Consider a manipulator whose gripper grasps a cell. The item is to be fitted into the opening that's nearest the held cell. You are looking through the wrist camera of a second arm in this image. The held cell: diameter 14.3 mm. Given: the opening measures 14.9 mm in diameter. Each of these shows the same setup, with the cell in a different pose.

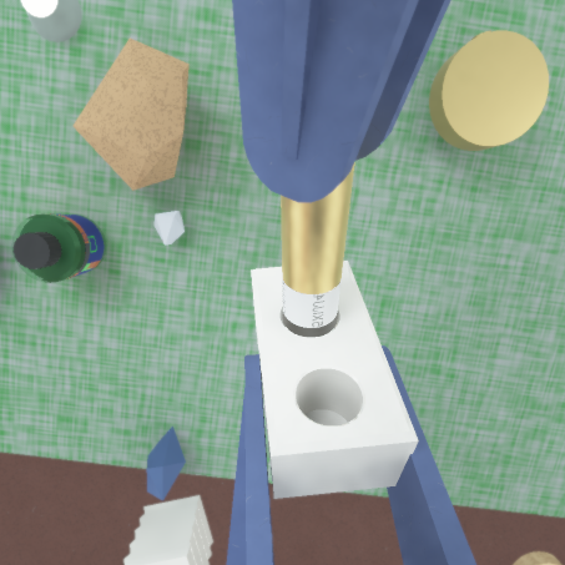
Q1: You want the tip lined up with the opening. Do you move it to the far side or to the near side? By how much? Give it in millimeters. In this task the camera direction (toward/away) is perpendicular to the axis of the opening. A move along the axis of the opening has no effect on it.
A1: 0.0 mm

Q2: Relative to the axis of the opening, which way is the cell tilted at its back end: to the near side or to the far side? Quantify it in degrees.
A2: 0 degrees

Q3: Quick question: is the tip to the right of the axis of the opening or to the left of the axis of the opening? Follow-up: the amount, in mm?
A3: 0.0 mm

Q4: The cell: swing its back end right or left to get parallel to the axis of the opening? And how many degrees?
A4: 0 degrees
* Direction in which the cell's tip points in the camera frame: [0.06, 0.72, 0.69]
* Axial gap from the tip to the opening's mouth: 2.3 mm

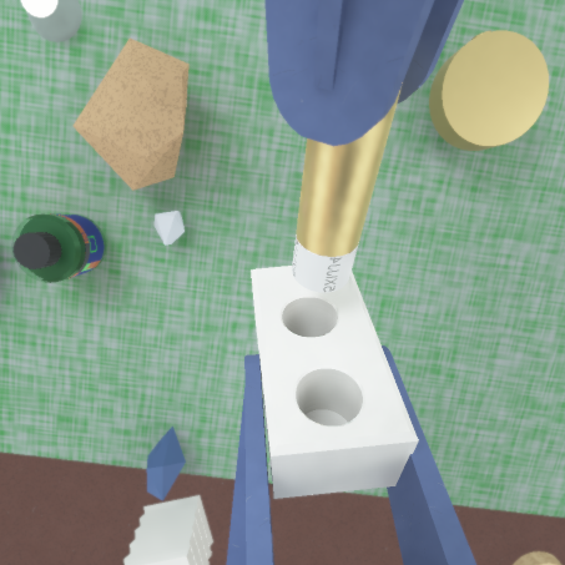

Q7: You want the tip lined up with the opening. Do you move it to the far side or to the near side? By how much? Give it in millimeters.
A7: Near side, 2.5 mm

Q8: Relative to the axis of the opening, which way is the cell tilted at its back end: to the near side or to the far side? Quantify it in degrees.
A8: Near side, 4 degrees

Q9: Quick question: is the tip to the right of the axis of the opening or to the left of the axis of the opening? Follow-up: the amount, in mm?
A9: Right, 2.1 mm

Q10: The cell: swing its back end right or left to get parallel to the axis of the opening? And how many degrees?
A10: Left, 5 degrees
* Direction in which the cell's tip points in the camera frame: [-0.02, 0.66, 0.75]
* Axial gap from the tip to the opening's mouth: 12.8 mm

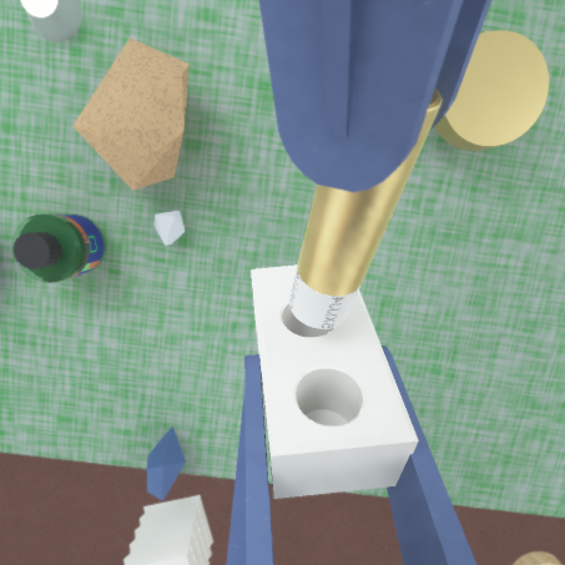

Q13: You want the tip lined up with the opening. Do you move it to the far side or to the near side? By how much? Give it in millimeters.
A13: Far side, 6.3 mm

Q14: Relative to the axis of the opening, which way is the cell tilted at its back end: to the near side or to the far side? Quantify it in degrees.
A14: Near side, 5 degrees

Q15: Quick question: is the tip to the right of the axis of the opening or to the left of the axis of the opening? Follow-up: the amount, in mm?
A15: Right, 2.0 mm

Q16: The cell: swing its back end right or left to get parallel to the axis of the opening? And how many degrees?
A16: Left, 10 degrees
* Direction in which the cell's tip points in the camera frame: [-0.10, 0.64, 0.76]
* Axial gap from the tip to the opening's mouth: 10.0 mm
